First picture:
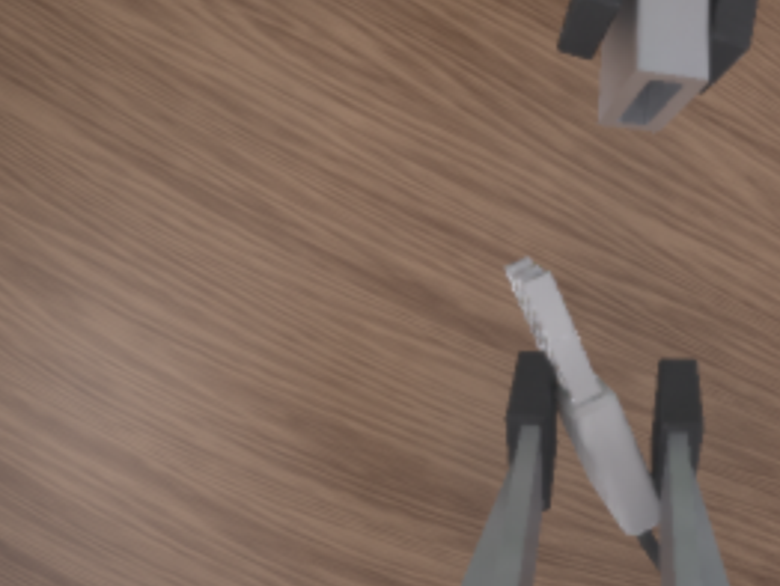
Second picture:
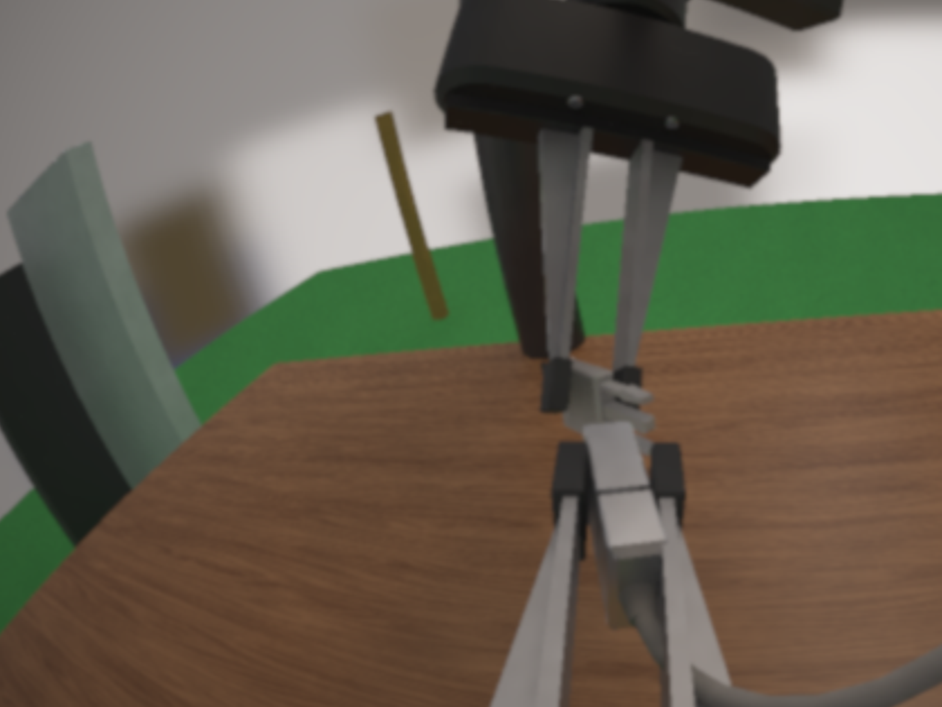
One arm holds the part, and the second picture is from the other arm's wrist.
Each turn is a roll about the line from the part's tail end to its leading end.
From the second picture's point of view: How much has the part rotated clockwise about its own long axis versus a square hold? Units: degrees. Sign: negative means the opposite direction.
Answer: -18.7
